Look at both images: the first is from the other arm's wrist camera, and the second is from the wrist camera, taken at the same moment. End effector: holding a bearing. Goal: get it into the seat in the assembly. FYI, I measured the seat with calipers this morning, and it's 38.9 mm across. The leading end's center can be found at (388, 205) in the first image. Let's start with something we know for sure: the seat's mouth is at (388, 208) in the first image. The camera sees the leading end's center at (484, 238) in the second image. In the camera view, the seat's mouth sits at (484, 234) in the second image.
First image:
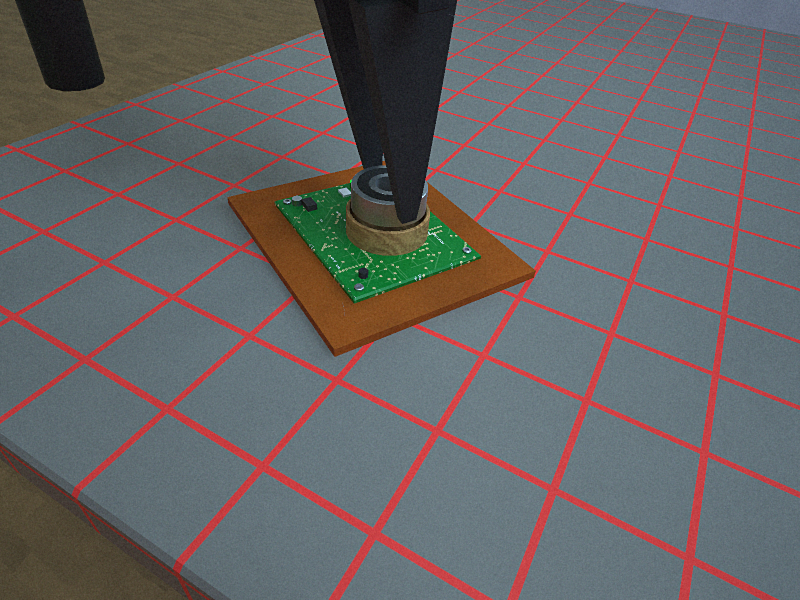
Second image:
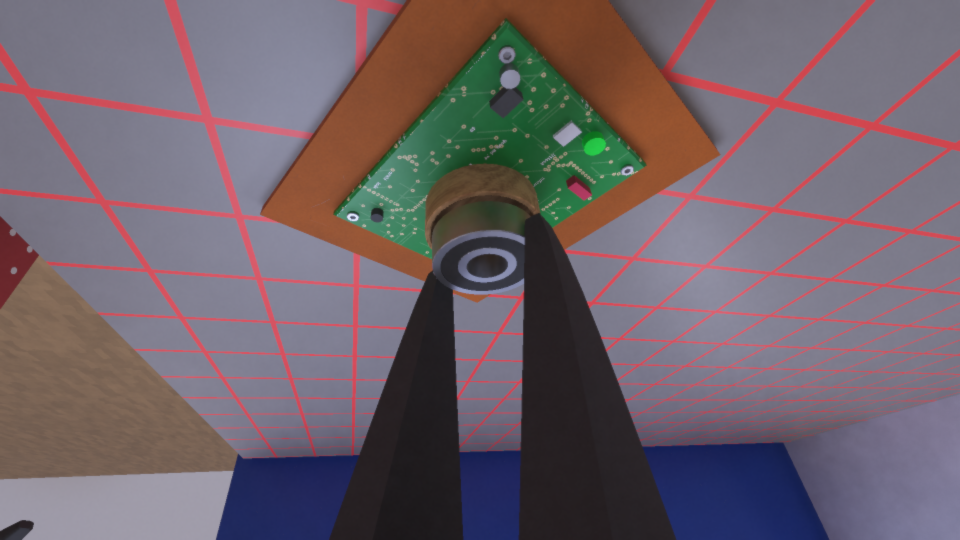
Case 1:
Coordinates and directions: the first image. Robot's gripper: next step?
It's lined up and straight, so slide it straight in.
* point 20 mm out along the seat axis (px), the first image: (390, 173)
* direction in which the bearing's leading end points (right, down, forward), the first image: [-0.07, 0.74, 0.67]
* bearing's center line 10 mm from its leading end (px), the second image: (486, 260)
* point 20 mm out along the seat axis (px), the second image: (488, 279)
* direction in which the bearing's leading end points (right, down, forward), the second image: [-0.08, -0.81, 0.58]
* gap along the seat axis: 2 mm
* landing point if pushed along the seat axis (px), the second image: (484, 234)
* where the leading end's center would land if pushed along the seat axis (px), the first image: (388, 208)
